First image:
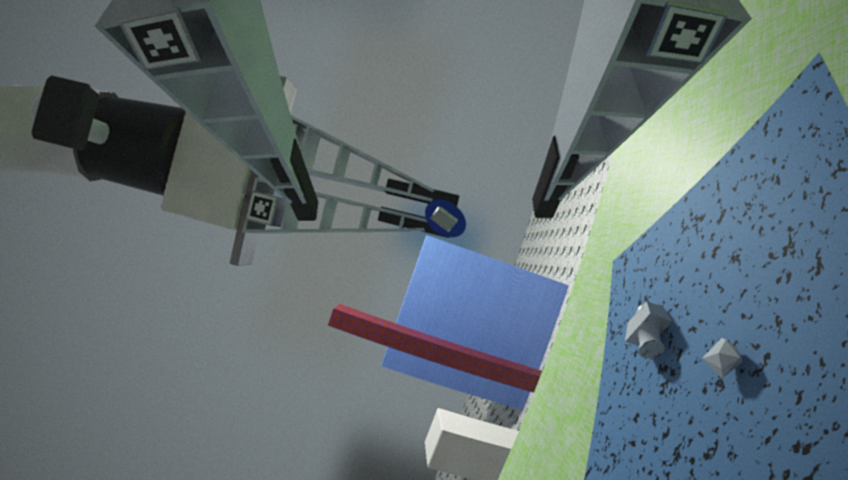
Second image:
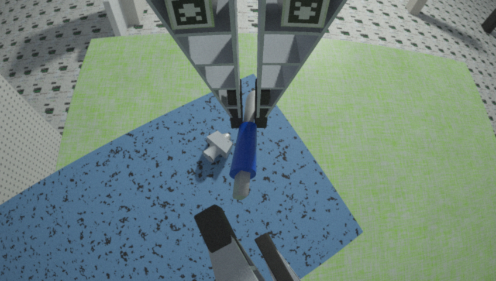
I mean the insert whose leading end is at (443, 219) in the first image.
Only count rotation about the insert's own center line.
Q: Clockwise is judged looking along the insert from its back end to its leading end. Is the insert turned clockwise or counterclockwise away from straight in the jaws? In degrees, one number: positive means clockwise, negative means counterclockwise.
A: -23
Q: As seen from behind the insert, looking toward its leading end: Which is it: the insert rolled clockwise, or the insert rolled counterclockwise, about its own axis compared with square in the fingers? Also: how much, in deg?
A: counterclockwise, 23°
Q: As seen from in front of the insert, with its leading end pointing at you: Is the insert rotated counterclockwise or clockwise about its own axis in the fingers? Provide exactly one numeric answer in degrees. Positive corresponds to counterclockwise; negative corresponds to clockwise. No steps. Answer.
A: -23
